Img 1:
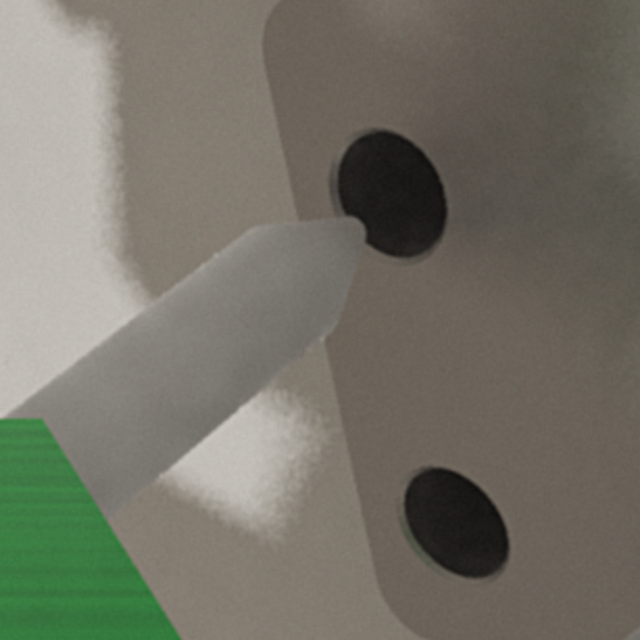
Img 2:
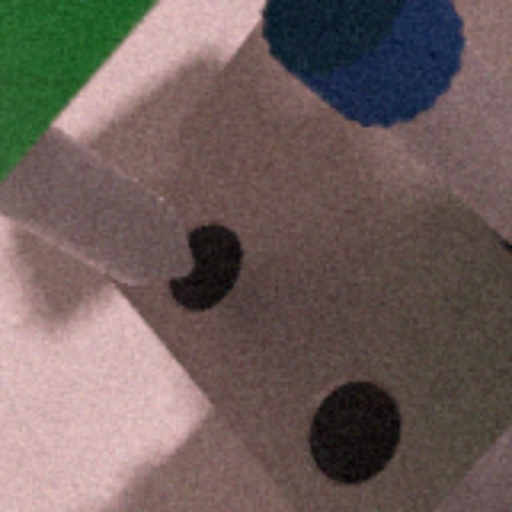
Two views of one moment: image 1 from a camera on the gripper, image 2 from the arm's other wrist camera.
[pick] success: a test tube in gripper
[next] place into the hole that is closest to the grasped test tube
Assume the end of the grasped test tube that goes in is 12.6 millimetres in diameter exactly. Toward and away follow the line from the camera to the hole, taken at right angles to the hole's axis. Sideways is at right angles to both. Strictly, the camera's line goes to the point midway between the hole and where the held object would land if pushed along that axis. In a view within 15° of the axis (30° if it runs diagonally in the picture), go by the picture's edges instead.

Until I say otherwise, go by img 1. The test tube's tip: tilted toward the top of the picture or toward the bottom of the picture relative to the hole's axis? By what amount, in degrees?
7° up
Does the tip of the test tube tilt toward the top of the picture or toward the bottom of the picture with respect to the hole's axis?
Up
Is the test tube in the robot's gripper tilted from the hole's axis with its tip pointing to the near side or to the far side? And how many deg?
1° to the far side
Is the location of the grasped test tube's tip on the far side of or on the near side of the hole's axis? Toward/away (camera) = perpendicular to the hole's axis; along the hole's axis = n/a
Far side
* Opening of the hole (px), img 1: (386, 198)
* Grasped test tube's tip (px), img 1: (352, 230)
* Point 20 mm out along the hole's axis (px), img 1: (250, 272)
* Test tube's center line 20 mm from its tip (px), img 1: (230, 328)
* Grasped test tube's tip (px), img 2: (184, 266)
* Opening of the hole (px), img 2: (201, 265)
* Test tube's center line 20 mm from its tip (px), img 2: (106, 218)
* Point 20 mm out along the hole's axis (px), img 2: (113, 218)
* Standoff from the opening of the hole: 4.7 mm
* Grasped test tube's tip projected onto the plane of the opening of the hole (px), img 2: (204, 276)
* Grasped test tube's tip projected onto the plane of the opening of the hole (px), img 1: (382, 214)
